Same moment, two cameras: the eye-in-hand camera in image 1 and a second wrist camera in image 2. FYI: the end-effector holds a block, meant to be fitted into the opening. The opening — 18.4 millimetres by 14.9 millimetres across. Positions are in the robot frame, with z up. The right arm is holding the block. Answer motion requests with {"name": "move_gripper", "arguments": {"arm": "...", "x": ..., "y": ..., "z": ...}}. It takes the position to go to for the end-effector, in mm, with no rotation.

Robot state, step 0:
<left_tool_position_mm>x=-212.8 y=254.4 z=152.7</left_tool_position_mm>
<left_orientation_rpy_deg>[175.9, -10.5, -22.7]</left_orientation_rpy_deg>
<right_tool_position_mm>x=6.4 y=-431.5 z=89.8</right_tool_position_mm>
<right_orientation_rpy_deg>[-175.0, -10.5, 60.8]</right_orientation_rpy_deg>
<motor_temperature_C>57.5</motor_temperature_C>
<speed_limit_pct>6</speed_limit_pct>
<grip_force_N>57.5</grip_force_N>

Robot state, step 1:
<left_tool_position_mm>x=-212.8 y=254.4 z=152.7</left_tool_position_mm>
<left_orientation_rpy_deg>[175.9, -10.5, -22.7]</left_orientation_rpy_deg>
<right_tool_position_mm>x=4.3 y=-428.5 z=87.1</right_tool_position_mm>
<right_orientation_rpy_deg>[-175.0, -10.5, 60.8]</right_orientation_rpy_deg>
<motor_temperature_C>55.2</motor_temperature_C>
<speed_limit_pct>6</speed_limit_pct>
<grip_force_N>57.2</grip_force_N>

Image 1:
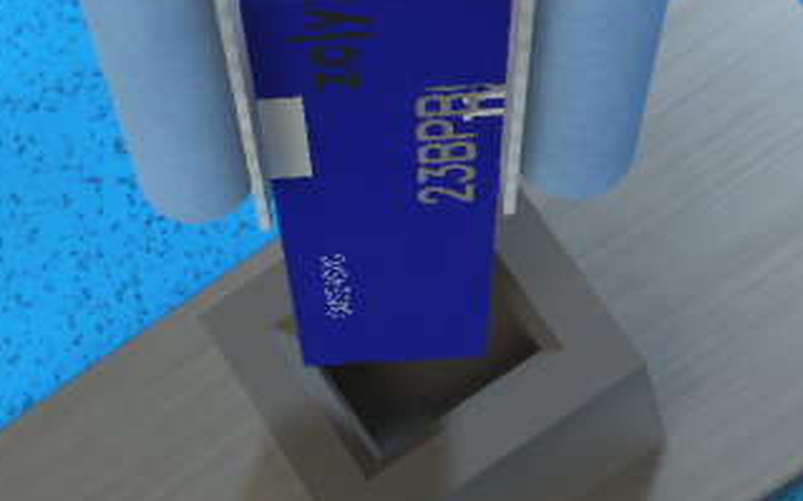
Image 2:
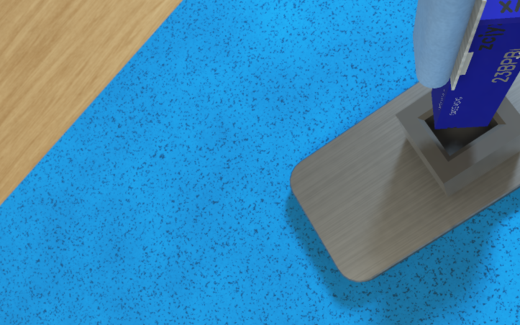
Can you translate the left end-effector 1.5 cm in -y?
{"name": "move_gripper", "arguments": {"arm": "left", "x": -212.8, "y": 239.4, "z": 152.7}}
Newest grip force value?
57.2 N
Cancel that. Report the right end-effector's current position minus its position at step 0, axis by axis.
x=-2.1 y=3.0 z=-2.7
